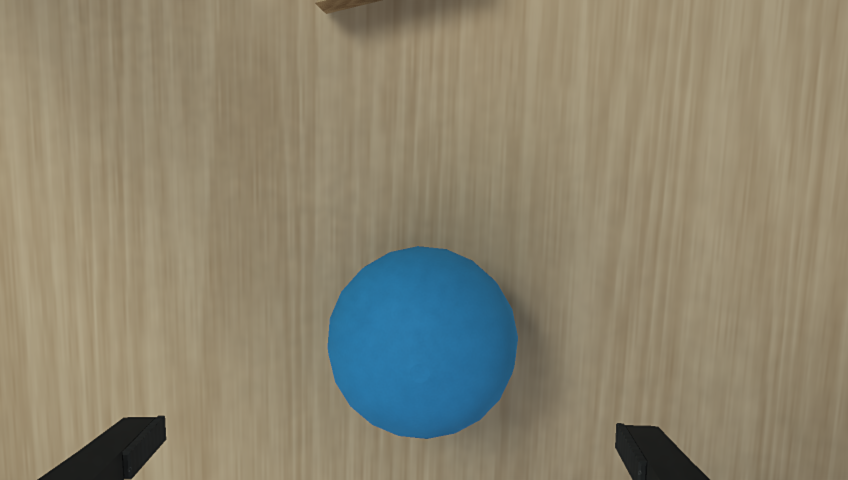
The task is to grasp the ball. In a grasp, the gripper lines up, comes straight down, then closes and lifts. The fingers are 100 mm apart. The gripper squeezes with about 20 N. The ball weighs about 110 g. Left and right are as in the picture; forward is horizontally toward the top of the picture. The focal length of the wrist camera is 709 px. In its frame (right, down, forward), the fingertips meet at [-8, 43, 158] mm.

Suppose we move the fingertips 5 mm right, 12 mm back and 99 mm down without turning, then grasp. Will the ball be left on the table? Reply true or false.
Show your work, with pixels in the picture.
Open fingertips: [286, 344] and [562, 348]
Their height above the table: 40 mm
Way in: clear.
The fingers overlap it by 29 mm from their tips.
Width at the pads: 67 mm
Once gripped, the pads press on it about 10° from head-on.
Weight: about 110 g
Center of mass: [422, 340], 1 mm horizontally from the middle of where it's gripped
The pads can hold that.
Answer: false
